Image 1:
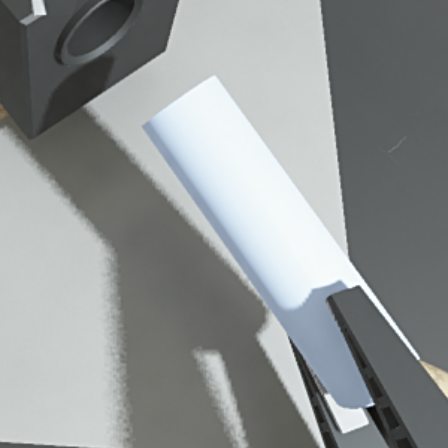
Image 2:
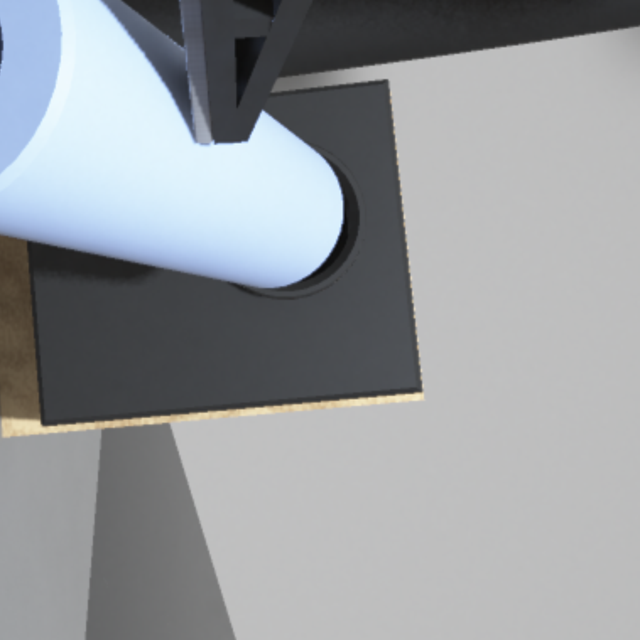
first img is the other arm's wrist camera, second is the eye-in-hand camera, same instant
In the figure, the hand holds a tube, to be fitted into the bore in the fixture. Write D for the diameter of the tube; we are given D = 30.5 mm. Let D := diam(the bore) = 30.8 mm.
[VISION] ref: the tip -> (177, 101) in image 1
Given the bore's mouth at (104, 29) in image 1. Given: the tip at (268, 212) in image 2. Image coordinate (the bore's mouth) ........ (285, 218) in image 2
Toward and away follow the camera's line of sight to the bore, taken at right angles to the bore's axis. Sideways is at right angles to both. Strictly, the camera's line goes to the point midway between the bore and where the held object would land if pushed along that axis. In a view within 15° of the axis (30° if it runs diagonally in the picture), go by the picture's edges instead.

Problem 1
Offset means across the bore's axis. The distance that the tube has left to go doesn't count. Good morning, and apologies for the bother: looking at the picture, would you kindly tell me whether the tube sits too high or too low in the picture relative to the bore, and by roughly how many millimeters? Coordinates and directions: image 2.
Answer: Too low, by 4.2 mm
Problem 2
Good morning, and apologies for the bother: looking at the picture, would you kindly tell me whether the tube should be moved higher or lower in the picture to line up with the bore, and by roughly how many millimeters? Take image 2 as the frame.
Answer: Higher, by 4.2 mm
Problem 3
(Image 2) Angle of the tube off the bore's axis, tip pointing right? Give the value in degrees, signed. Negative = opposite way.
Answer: 15
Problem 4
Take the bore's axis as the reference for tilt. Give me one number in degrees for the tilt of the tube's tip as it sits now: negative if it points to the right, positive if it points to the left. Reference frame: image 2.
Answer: -15°
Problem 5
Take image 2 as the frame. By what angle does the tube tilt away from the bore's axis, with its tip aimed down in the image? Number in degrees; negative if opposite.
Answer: -1
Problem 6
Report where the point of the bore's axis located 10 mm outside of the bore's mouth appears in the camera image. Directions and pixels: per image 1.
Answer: (121, 48)
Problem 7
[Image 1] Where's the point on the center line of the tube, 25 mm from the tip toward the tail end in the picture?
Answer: (220, 161)
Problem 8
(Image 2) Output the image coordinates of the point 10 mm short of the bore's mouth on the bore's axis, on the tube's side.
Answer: (284, 211)
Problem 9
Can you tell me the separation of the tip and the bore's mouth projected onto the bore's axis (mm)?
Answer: 36.6
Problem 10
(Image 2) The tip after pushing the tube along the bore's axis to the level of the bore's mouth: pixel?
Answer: (273, 236)
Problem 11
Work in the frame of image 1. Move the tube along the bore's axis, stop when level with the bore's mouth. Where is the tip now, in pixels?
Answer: (112, 28)
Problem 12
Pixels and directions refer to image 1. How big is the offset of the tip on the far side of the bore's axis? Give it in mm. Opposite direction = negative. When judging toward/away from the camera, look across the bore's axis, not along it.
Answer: 4.4
